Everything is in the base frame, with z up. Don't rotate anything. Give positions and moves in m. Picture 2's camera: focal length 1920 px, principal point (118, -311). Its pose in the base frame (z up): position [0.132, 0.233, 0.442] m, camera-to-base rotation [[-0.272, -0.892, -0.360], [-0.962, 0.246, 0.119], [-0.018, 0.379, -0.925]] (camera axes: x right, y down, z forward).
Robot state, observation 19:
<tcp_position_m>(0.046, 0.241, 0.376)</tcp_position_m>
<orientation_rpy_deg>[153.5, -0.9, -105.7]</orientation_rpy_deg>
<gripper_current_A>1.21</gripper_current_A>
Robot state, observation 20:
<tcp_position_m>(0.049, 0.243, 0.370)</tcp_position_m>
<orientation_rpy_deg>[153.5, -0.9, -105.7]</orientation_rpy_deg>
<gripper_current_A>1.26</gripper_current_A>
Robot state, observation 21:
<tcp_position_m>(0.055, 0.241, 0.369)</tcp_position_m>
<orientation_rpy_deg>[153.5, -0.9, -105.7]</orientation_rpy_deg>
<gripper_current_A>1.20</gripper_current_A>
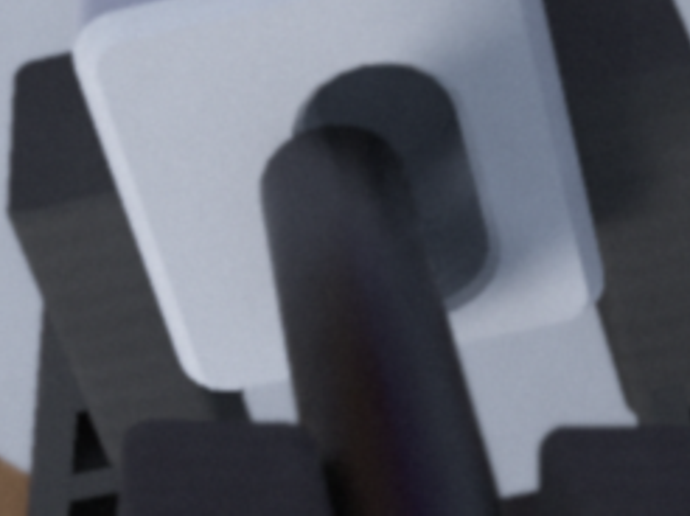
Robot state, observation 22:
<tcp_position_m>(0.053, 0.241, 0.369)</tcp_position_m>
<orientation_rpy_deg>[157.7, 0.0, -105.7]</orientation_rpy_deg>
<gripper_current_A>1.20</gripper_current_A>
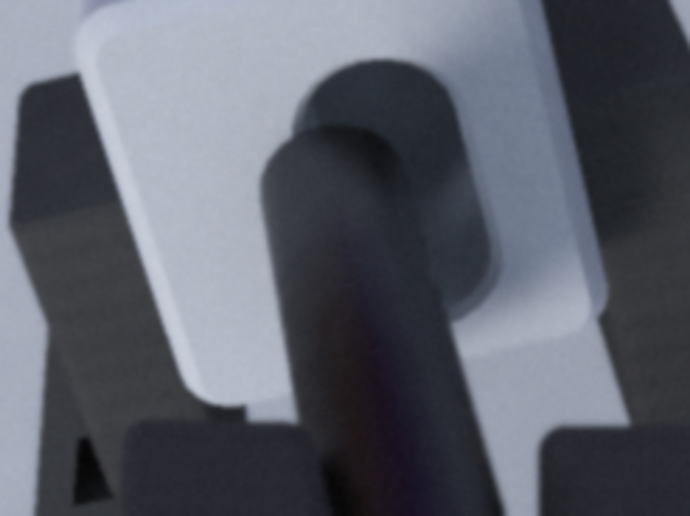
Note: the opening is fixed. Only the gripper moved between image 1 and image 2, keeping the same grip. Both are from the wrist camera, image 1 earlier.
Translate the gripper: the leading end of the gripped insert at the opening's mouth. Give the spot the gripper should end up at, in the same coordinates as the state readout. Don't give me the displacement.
(0.056, 0.237, 0.368)
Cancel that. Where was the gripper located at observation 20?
(0.049, 0.243, 0.370)
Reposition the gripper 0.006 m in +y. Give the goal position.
(0.053, 0.247, 0.369)
